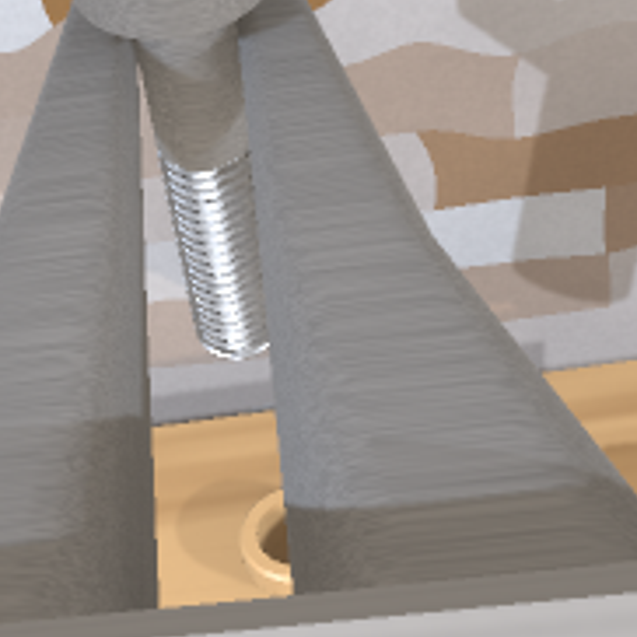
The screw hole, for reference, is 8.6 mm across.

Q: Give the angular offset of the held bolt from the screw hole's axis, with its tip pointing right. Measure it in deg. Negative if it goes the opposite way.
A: -2
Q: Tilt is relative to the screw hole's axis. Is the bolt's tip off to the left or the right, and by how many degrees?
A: The left, 2°
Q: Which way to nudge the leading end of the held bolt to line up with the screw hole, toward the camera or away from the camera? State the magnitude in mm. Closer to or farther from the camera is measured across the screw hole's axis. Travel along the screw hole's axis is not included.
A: Toward, 1.9 mm
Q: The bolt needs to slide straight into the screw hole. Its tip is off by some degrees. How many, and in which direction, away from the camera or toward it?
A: 7 degrees, away from the camera.
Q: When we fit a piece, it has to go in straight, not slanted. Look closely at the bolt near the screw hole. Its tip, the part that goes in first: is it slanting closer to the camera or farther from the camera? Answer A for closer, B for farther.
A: B
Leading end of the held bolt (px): (238, 327)
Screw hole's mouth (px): (298, 530)
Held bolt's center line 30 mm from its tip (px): (194, 82)
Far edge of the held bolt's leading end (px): (231, 295)
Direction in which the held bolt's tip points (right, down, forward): [0.16, 0.67, 0.72]
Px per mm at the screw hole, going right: 10.0
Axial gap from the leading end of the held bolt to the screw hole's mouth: 27.6 mm
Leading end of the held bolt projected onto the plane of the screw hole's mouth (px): (282, 518)
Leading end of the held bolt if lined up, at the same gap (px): (255, 338)
